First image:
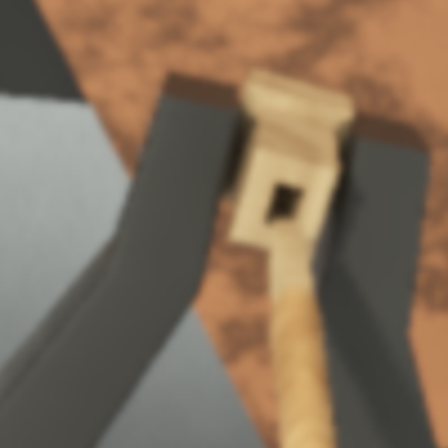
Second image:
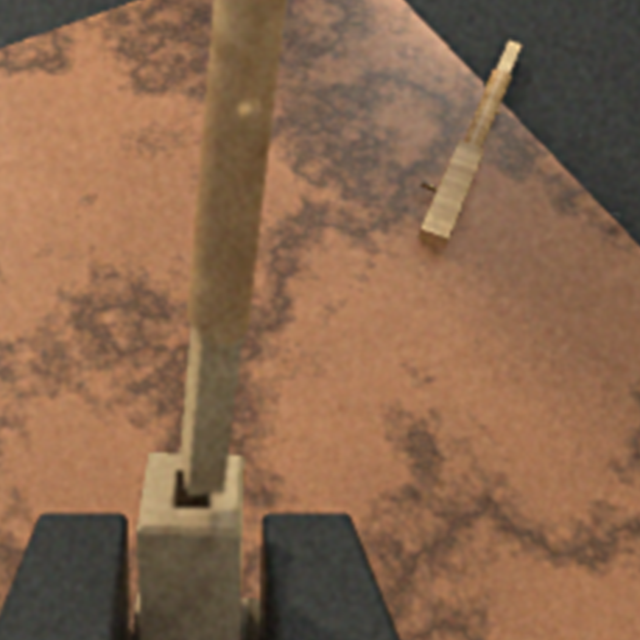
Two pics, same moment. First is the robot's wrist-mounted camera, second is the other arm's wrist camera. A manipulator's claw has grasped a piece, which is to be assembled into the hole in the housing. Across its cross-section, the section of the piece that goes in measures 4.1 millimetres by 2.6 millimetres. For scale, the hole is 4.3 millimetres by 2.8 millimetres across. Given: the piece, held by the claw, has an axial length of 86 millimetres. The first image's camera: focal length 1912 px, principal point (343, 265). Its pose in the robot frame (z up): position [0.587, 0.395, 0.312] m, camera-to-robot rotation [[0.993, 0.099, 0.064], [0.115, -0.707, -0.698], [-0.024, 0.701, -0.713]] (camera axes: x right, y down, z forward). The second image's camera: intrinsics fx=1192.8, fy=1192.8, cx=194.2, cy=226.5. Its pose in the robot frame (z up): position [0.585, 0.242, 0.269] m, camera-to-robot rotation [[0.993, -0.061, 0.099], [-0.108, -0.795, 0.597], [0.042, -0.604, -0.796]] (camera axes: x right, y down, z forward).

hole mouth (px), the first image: (283, 206)
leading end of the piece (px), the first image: (286, 242)
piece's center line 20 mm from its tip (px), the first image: (298, 354)
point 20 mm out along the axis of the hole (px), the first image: (283, 283)
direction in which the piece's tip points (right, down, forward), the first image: [-0.07, -0.45, 0.89]
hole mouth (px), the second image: (192, 488)
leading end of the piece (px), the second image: (201, 473)
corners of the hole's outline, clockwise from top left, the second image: (175, 469), (213, 470), (210, 509), (171, 507)
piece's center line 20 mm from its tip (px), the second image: (225, 242)
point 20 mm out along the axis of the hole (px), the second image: (190, 250)
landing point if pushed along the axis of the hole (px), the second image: (202, 508)
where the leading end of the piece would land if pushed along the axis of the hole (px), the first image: (286, 230)
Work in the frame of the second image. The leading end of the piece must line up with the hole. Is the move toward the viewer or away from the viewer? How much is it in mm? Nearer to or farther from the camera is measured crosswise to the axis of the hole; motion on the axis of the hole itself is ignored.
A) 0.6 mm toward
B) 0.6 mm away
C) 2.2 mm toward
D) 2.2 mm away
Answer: D
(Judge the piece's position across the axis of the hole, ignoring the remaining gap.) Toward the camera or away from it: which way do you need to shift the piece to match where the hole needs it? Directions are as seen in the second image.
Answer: Away
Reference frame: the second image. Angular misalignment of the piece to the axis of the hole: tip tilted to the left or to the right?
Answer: left
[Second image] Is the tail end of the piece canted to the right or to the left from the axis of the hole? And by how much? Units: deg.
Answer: 4° right
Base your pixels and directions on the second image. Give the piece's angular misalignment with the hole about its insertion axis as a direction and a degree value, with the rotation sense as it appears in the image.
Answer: anticlockwise 11 deg
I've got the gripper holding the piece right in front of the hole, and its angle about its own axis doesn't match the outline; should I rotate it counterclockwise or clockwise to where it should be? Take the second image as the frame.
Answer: Rotate it 11° clockwise.
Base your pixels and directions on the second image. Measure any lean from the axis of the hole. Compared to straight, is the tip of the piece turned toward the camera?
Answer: No
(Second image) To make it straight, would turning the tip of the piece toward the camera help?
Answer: Yes
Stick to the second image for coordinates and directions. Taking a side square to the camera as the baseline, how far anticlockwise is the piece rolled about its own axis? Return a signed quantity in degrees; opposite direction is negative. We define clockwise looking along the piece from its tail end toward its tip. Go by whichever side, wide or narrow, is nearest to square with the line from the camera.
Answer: 12
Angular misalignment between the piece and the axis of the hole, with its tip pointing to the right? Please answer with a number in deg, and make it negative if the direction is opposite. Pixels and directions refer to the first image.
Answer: -3
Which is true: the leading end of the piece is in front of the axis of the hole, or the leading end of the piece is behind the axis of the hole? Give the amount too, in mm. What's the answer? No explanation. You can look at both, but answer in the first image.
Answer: 2.2 mm behind
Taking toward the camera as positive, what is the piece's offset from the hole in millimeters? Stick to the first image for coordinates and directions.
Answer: -2.2 mm
